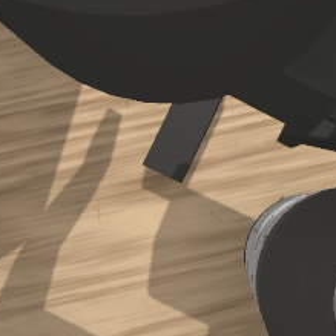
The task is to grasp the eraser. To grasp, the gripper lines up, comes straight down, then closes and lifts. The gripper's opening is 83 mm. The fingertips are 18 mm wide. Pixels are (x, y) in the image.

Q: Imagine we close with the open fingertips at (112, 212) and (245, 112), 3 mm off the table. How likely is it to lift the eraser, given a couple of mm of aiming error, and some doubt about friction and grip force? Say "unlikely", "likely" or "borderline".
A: borderline
